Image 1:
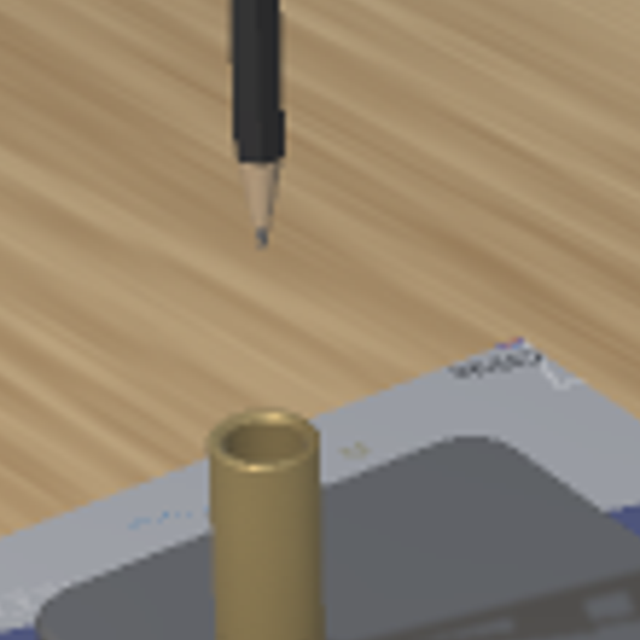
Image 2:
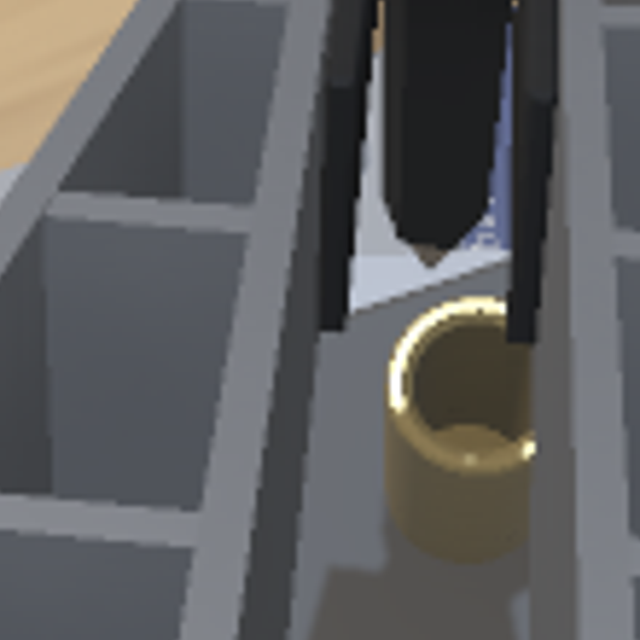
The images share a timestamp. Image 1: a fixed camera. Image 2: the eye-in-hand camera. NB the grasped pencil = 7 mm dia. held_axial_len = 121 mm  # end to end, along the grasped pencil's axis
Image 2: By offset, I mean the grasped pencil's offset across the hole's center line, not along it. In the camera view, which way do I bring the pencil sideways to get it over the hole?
To the right
